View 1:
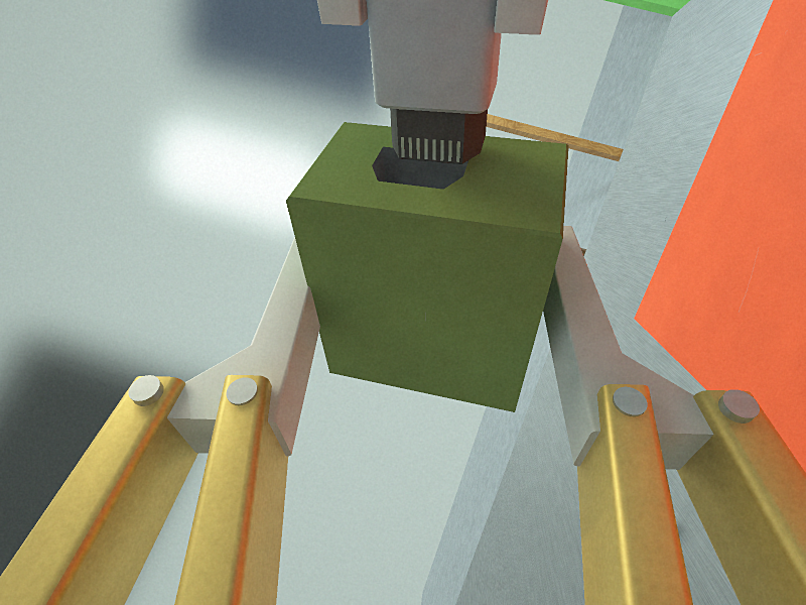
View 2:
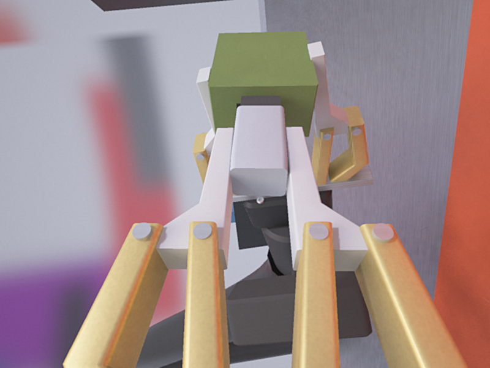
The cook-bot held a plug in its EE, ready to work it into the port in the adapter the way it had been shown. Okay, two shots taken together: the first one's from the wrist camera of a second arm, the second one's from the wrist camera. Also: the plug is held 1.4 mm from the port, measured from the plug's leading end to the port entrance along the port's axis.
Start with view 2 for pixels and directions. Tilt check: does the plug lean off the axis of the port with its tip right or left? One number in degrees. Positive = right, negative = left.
+1
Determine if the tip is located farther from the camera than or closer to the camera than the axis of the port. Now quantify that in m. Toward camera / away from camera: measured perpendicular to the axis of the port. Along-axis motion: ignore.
0.0045 m closer
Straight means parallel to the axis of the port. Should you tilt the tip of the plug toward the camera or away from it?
toward
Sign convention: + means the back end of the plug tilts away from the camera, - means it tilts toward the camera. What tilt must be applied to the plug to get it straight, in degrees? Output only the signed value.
+2
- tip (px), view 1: (436, 147)
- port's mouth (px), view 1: (418, 167)
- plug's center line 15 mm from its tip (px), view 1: (437, 53)
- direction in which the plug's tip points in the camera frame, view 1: [0.04, 0.71, 0.70]
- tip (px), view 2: (260, 106)
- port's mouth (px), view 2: (255, 114)
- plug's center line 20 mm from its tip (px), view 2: (259, 137)
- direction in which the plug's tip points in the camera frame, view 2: [0.05, -0.74, 0.67]
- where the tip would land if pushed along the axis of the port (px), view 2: (260, 104)
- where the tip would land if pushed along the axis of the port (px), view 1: (436, 155)
